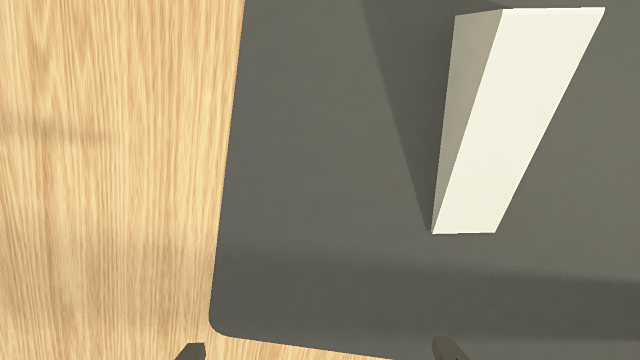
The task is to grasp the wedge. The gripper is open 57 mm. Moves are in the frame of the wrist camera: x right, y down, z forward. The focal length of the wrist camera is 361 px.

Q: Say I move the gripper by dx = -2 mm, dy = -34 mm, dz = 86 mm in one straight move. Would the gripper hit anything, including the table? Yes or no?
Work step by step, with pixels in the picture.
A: Path of the gripper's tip: [319, 345] to [315, 194]
Height above the table: 117 mm to 25 mm
Nothing is in the way.
Answer: No
